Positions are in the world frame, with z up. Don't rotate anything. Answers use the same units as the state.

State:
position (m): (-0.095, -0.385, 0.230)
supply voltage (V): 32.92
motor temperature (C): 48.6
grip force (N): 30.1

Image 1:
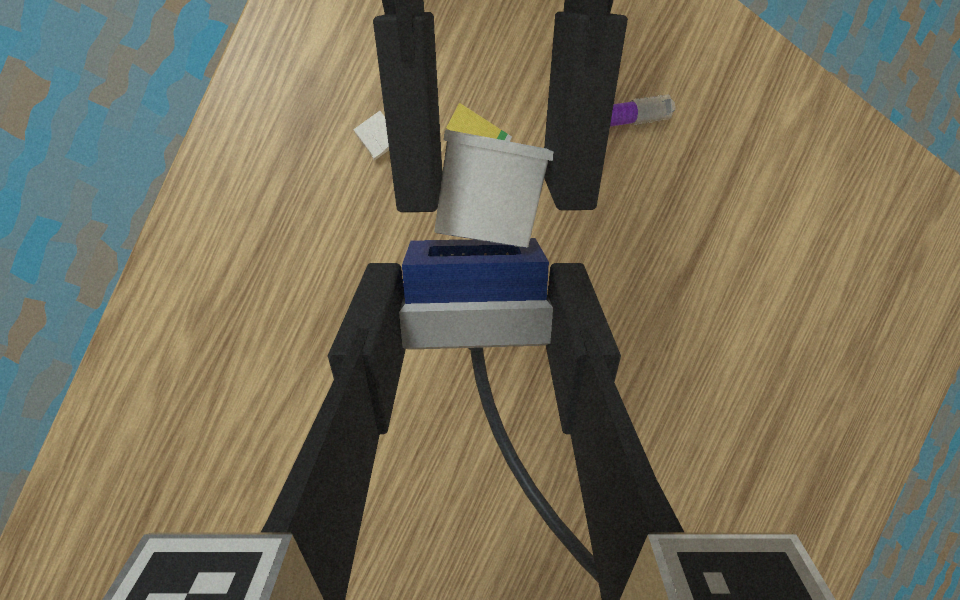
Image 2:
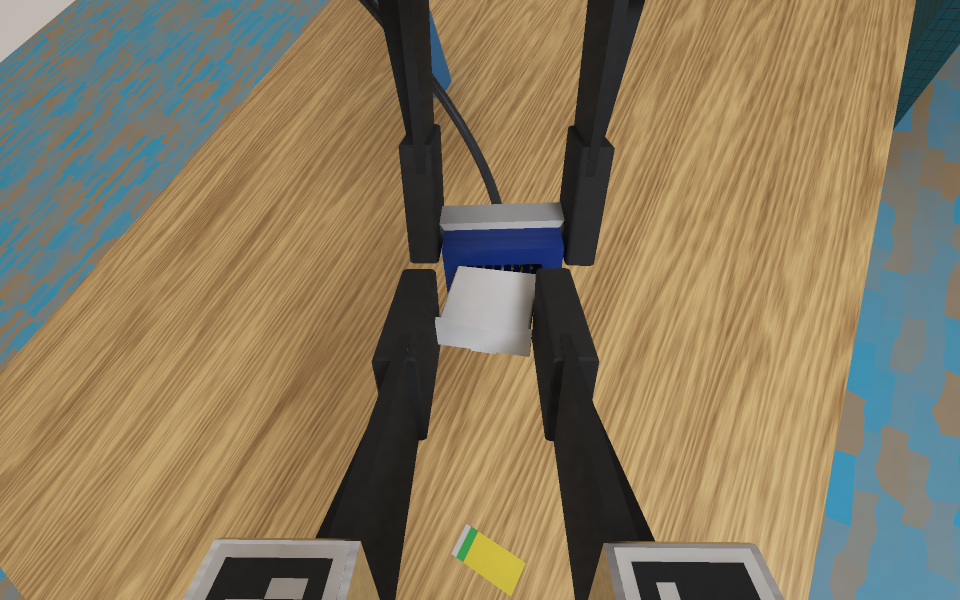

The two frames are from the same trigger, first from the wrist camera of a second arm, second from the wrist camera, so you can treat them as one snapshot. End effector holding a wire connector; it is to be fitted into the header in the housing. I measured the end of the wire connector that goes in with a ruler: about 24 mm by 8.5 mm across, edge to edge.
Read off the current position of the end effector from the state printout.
(-0.095, -0.385, 0.230)
